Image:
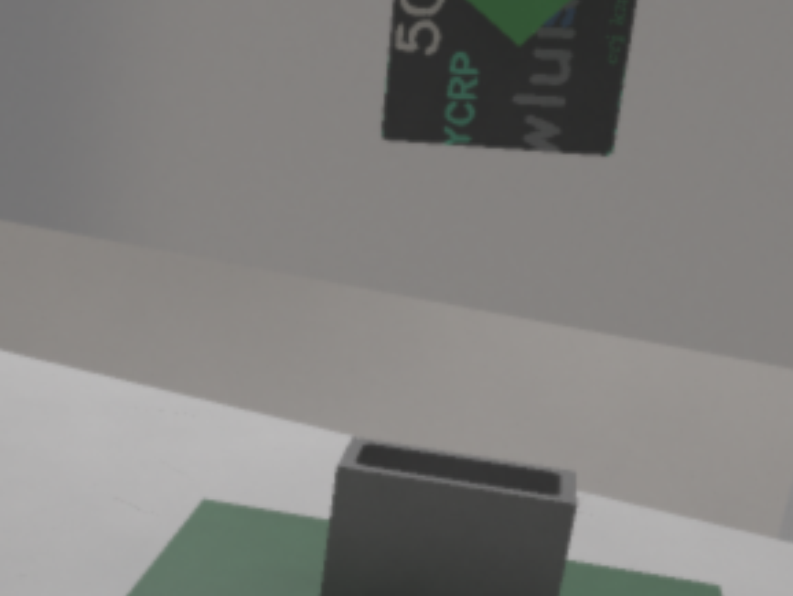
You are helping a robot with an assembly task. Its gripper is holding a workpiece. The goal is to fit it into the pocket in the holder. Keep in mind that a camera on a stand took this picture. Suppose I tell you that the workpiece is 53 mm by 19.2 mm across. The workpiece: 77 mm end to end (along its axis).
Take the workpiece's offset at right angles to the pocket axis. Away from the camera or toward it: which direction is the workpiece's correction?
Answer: Away from the camera.

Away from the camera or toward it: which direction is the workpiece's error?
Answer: Toward the camera.

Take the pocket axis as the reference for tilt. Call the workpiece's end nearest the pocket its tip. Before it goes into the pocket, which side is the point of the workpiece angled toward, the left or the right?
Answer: It's angled toward the right.

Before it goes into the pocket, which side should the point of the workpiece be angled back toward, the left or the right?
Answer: It should be angled back toward the left.
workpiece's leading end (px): (495, 145)
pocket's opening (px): (458, 468)
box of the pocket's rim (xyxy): [353, 442, 561, 497]
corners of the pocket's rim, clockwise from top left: (363, 442), (561, 473), (561, 497), (353, 464)
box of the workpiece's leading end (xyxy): [382, 135, 609, 156]
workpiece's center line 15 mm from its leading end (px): (504, 78)
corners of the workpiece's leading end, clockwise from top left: (382, 140), (391, 135), (606, 150), (609, 156)
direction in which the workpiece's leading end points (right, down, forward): [-0.05, 0.93, 0.36]
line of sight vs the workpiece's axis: 86.2°
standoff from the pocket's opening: 84 mm
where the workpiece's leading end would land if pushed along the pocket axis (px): (442, 480)
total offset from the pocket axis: 13 mm
